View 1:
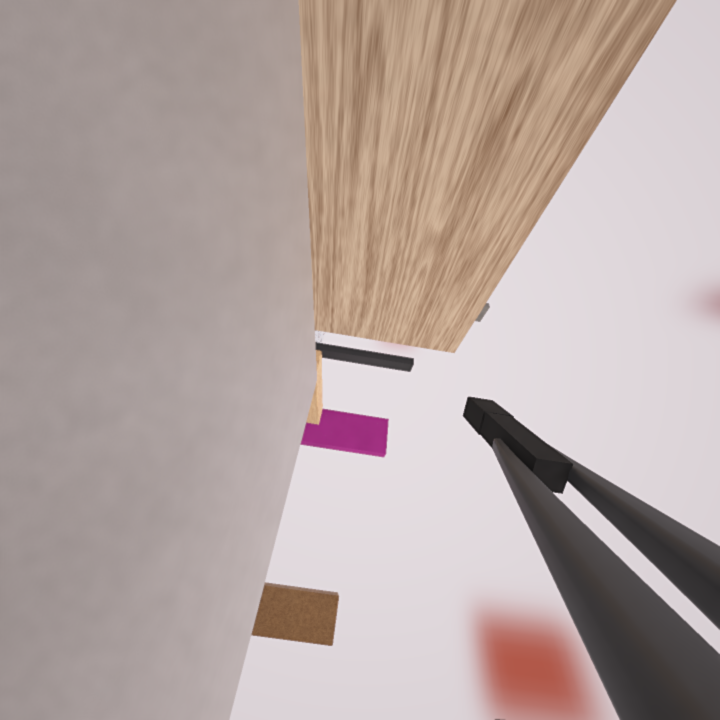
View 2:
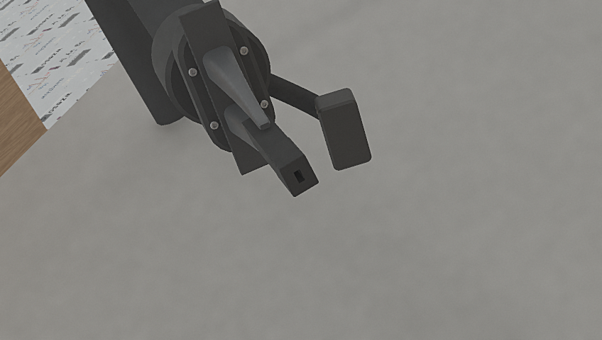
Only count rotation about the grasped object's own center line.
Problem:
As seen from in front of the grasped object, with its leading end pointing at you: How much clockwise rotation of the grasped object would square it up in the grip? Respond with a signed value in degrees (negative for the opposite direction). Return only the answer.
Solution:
7
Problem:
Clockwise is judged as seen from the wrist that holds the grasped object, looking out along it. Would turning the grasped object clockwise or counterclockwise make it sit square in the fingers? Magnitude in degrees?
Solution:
counterclockwise, 7°
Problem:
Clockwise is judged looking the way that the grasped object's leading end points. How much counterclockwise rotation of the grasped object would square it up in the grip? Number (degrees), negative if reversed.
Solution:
7
